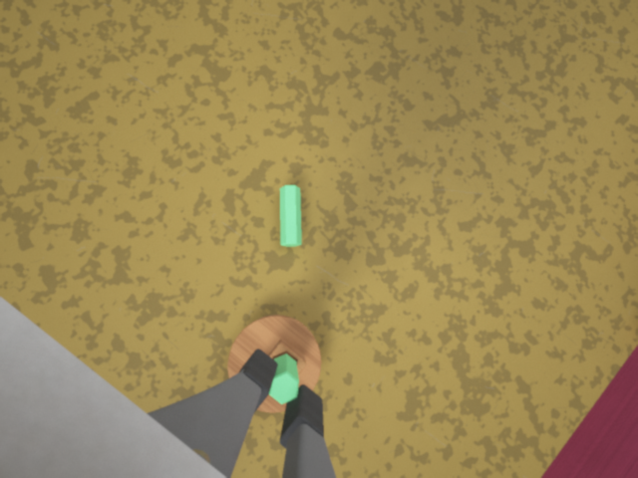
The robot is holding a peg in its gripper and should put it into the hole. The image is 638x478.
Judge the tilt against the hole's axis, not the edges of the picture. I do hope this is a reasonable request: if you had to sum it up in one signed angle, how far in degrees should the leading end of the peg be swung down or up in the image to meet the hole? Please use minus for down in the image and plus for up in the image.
-2°
